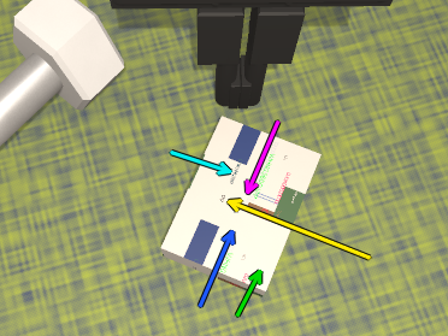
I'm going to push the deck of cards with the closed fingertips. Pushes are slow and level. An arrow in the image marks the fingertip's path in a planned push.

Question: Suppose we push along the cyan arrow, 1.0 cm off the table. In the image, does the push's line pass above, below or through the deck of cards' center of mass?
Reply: Above it

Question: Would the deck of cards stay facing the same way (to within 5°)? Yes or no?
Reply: No
